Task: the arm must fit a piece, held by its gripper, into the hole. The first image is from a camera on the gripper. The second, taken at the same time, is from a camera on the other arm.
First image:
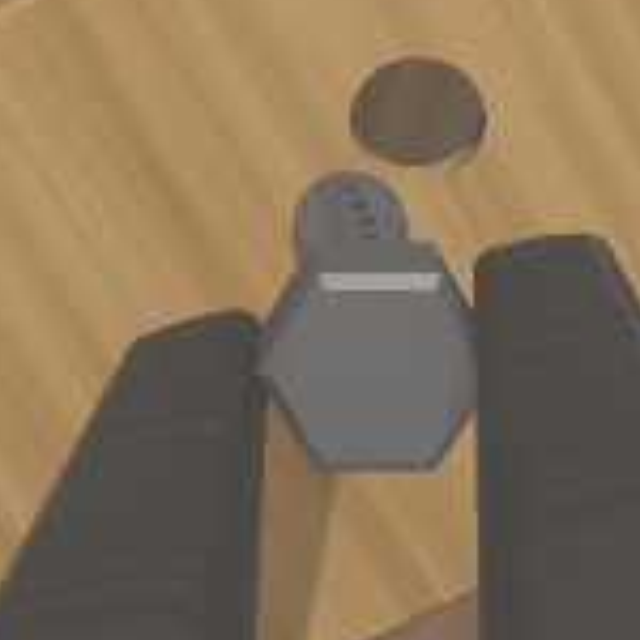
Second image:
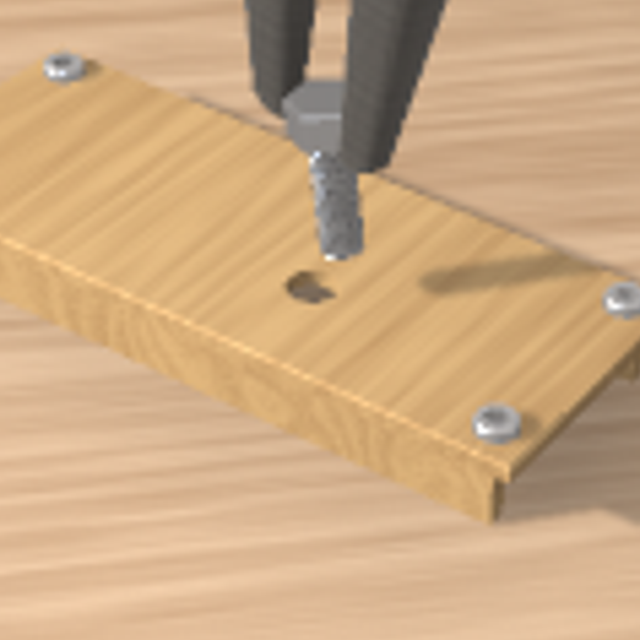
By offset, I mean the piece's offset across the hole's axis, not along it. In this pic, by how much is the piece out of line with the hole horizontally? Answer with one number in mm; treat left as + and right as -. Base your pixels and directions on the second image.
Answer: -3.8 mm
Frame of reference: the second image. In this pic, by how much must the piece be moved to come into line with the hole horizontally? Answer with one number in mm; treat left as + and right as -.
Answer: +3.8 mm
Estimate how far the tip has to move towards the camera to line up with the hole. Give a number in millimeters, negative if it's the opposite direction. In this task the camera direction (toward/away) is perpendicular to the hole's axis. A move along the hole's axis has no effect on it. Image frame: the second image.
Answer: -2.3
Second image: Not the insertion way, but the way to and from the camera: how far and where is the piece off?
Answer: 2.3 mm too close to the camera
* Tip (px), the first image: [349, 223]
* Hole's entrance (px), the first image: [417, 121]
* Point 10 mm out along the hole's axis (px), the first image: [423, 194]
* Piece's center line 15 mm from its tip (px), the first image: [367, 317]
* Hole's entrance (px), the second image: [312, 286]
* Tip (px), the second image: [342, 247]
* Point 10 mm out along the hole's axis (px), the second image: [313, 224]
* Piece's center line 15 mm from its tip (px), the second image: [331, 151]
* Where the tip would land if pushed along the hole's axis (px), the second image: [341, 297]
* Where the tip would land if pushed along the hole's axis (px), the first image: [347, 164]
